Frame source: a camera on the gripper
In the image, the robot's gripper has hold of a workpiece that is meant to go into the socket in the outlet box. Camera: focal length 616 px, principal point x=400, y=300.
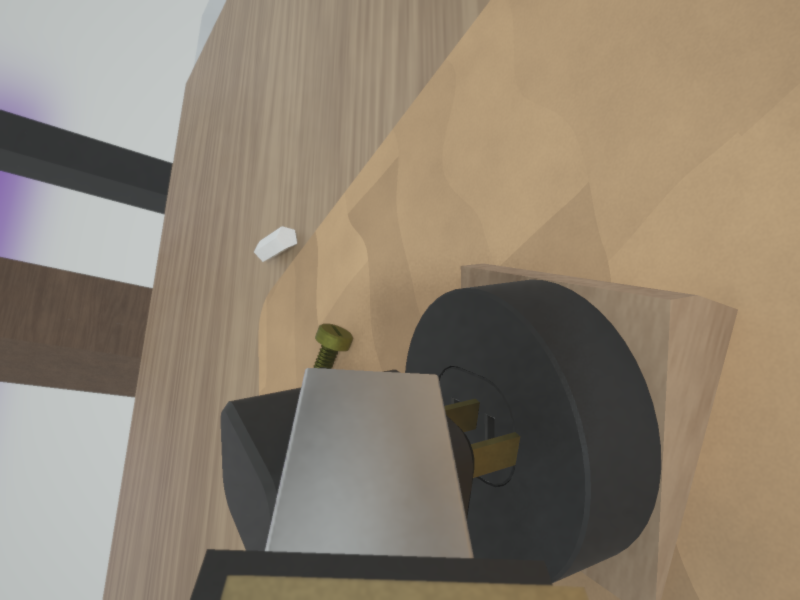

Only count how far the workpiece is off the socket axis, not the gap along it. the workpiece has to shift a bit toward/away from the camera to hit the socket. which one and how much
away, 17.6 mm

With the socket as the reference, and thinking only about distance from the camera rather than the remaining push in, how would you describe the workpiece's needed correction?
Further from the camera

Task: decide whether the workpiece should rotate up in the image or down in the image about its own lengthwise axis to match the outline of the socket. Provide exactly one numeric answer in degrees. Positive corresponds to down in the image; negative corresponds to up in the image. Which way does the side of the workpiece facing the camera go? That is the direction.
-13

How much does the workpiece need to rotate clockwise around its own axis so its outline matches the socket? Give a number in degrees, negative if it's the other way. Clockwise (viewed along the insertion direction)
-13

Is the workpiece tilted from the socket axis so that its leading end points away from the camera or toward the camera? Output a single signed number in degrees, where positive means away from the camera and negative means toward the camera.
-1

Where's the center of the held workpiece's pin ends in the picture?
x=496, y=430

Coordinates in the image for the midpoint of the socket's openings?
x=472, y=424

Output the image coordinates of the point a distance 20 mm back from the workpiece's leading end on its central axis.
x=406, y=454

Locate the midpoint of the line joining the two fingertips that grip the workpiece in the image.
x=366, y=456

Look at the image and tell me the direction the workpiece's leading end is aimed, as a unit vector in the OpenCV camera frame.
[0.87, -0.12, 0.47]

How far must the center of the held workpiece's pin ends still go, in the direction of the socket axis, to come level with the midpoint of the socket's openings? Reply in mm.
6.4 mm

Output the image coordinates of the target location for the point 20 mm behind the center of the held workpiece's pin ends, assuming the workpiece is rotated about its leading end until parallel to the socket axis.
x=407, y=454

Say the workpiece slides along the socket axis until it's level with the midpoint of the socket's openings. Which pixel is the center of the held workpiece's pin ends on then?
x=521, y=423
